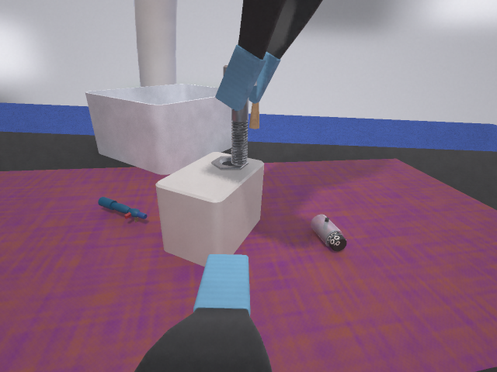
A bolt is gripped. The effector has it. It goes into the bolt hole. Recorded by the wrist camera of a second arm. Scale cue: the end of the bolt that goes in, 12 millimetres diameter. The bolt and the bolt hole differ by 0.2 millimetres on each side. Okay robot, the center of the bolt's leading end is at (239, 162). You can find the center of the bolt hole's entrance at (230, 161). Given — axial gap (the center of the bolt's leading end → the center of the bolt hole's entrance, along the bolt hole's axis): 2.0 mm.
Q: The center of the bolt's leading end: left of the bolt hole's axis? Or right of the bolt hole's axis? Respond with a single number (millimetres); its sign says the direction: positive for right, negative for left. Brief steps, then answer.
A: Tip at (239, 162), bolt hole at (230, 161)
Gap along the axis ≈ 2.0 mm
Pushed straight in, it lands at (239, 165)
Its miss has a component of 9.1 px right
Scale that way ≈ 1.34 px/mm
Offset = 9.1 / 1.34 = 6.8 mm
So: 6.8
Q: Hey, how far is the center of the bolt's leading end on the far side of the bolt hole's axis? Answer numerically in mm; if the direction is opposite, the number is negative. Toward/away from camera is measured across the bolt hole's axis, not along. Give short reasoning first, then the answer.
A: Tip at (239, 162), bolt hole at (230, 161)
Gap along the axis ≈ 2.0 mm
Pushed straight in, it lands at (239, 165)
Its miss has a component of 3.4 px toward the camera
Scale that way ≈ 0.5 px/mm
Offset = 3.4 / 0.5 = 6.8 mm
So: -6.8
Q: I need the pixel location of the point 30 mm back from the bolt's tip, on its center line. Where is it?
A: (239, 121)
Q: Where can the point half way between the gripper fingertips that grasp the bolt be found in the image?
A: (239, 99)
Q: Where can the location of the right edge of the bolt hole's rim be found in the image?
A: (238, 161)
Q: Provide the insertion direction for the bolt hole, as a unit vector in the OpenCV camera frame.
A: [-0.04, 0.89, 0.45]
